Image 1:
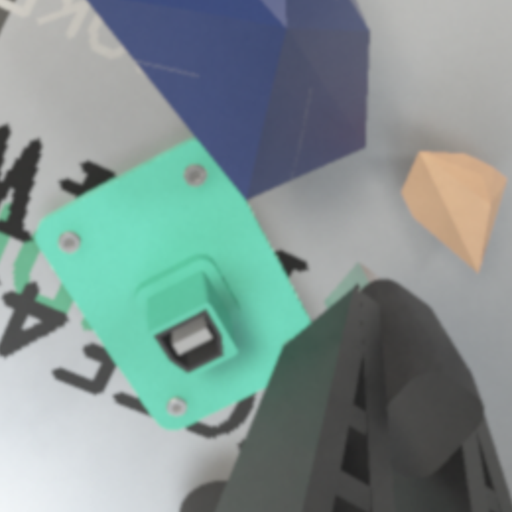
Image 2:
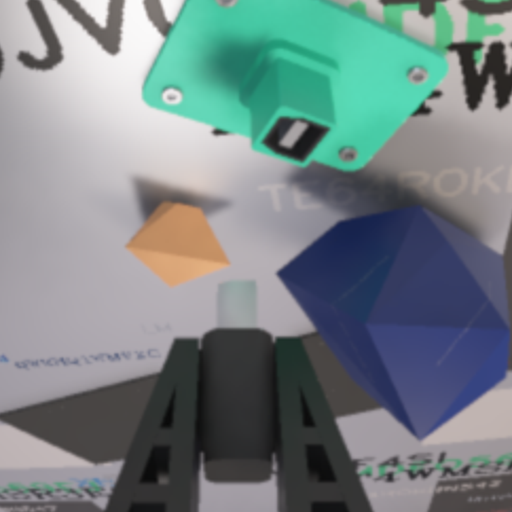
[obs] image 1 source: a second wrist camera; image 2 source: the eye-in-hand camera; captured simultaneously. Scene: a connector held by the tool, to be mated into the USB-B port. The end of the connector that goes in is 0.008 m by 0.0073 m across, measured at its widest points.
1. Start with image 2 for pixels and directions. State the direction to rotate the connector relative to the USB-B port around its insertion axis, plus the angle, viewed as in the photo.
clockwise, 25°

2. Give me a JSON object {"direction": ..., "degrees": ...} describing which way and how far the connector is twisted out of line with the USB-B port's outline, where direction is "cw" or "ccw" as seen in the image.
{"direction": "ccw", "degrees": 25}

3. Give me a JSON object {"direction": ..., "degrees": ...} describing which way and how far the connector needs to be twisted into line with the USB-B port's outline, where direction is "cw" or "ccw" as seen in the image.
{"direction": "cw", "degrees": 25}

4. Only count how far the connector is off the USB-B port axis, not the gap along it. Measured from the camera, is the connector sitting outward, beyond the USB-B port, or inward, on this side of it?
Outward

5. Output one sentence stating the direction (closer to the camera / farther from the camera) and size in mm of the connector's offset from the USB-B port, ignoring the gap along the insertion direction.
The connector is 26.3 mm farther from the camera.

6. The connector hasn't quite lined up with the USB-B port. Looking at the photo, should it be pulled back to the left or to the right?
It should be pulled back to the right.

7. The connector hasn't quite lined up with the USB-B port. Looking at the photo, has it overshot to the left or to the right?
It has overshot to the left.
